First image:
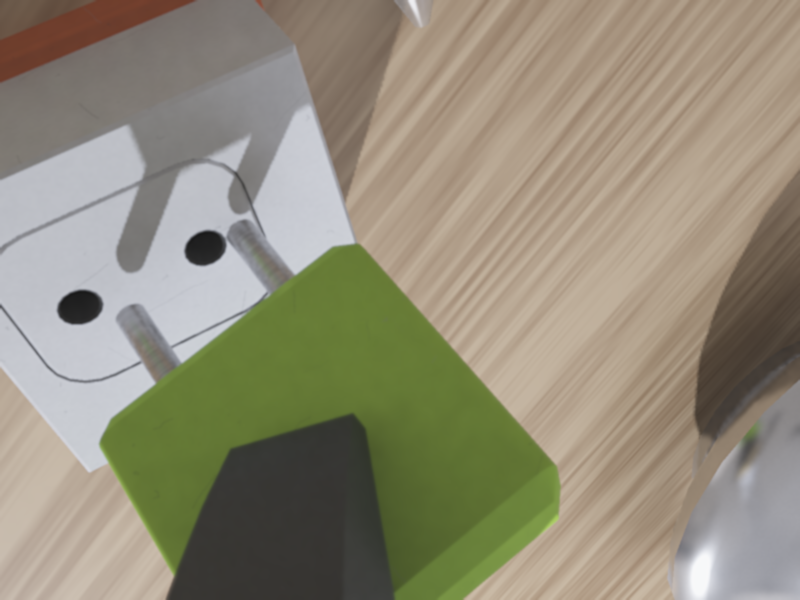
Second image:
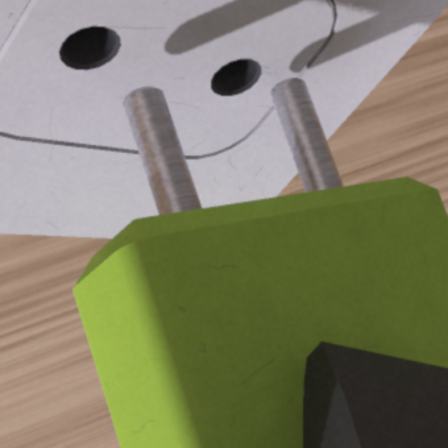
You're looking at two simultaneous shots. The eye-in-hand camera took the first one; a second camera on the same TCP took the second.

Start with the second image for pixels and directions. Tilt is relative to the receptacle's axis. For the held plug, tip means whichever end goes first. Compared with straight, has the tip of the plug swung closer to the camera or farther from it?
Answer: closer
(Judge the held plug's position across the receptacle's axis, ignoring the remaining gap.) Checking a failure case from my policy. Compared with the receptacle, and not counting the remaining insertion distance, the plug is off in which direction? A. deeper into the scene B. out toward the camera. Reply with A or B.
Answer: A
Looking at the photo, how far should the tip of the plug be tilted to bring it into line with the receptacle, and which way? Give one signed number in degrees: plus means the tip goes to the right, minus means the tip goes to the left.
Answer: -6°
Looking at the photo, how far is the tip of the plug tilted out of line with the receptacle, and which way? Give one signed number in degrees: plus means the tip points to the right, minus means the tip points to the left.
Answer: 6°
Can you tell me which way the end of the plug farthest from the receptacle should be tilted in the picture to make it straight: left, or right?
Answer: Right
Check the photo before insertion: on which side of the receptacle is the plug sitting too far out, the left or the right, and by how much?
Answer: The right, 3.8 mm
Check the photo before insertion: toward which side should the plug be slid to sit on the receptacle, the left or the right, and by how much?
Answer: The left, 3.8 mm
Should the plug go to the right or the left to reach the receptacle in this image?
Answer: The left
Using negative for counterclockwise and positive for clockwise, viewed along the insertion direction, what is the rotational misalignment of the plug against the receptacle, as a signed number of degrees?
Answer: -10°
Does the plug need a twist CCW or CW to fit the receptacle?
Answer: It needs a 10° twist CW.
